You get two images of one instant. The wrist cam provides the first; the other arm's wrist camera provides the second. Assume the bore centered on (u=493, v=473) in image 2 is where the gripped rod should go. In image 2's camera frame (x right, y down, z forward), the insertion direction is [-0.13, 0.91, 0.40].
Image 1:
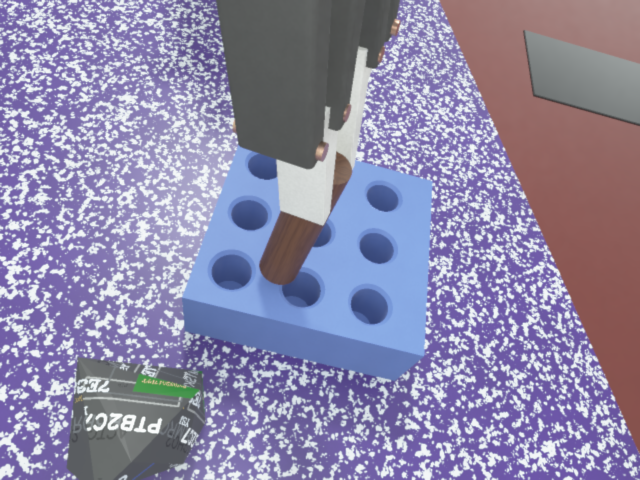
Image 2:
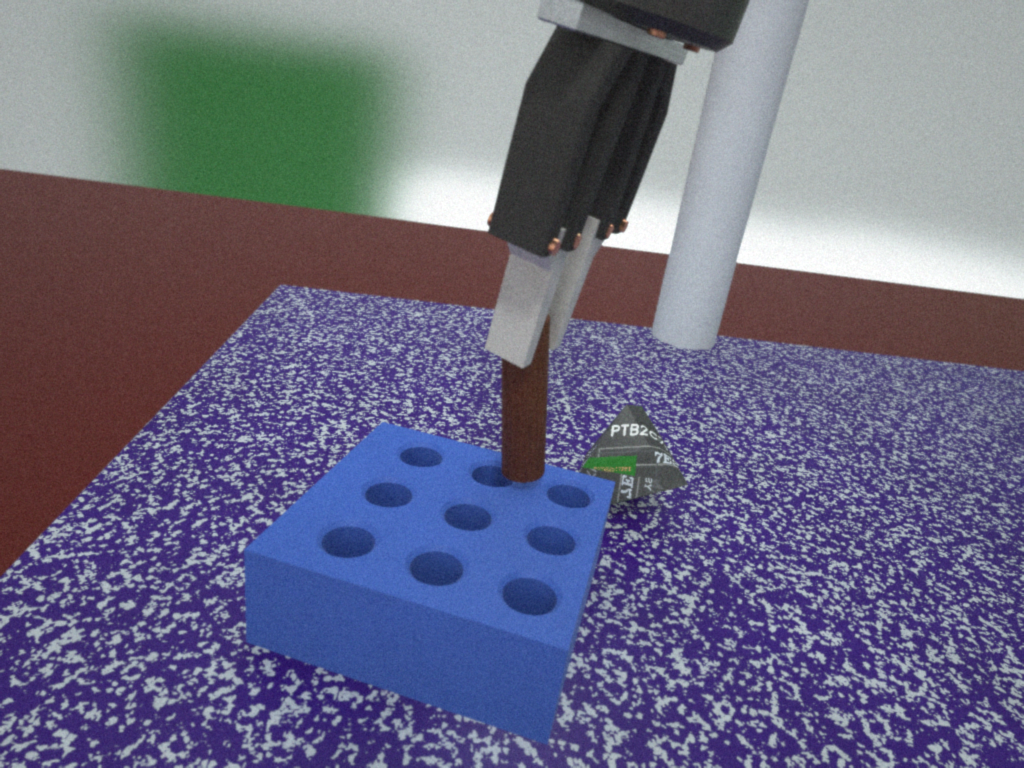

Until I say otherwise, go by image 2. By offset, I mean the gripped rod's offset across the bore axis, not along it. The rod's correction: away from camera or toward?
Away from the camera.

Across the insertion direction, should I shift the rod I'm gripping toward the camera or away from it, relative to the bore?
I should shift it away from the camera.

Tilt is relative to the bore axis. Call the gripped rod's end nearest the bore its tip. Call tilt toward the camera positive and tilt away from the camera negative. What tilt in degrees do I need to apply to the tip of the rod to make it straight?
+4.3°

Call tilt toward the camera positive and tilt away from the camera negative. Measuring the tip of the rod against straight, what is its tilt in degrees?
-4.3°

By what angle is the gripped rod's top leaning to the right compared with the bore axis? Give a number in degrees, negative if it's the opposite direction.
-6.9

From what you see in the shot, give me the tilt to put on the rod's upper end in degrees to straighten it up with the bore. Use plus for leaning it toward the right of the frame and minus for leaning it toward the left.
6.9°
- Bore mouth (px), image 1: x=302, y=287
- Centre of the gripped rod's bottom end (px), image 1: x=278, y=267
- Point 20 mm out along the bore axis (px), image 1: x=310, y=265
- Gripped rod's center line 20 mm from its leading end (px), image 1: x=291, y=240
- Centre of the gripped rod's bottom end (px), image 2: x=523, y=470
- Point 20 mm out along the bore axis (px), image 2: x=500, y=428
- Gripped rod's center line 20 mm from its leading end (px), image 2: x=523, y=425
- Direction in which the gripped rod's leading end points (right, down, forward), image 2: [-0.01, 0.89, 0.46]
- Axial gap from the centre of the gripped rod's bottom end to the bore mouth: 6.6 mm
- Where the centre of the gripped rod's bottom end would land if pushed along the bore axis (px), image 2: x=520, y=484
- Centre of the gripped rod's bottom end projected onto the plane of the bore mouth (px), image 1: x=276, y=274
